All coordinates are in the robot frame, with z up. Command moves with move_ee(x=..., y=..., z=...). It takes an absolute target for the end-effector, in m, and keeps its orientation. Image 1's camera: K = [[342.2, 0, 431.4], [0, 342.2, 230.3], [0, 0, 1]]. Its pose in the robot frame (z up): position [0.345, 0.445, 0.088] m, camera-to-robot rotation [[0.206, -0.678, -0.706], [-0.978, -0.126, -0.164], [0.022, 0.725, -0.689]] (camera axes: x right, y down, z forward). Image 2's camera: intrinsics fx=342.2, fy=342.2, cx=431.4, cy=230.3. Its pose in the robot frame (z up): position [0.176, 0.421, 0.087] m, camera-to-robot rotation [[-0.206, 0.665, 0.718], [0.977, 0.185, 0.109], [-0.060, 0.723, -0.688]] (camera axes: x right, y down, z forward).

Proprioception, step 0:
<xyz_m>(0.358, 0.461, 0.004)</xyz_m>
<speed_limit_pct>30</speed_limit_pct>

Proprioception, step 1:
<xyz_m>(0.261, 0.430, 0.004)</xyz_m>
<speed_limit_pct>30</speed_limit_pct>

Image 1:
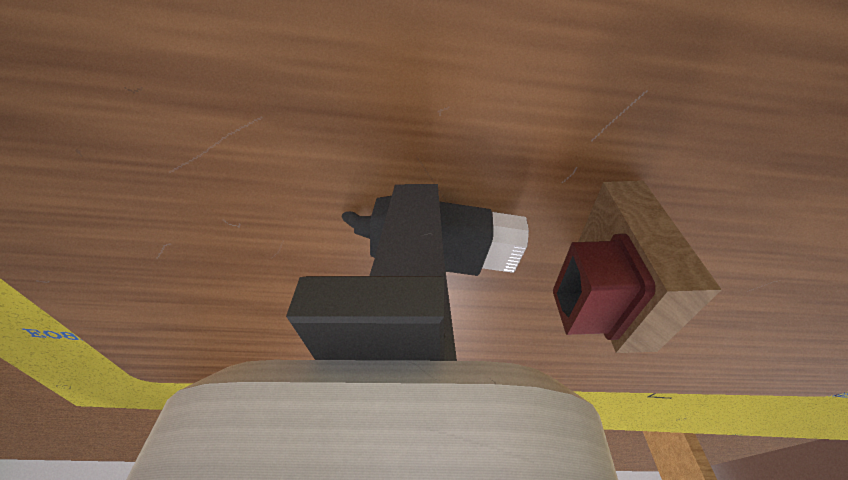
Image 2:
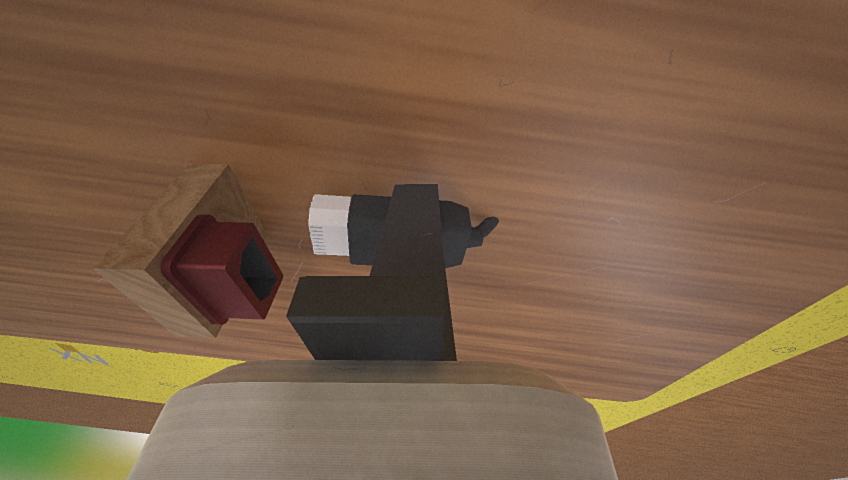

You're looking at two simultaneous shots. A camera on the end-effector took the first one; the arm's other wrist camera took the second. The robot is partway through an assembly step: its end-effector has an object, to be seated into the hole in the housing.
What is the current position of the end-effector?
(0.261, 0.430, 0.004)

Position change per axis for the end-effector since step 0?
(-0.097, -0.031, 0.000)

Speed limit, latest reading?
30%
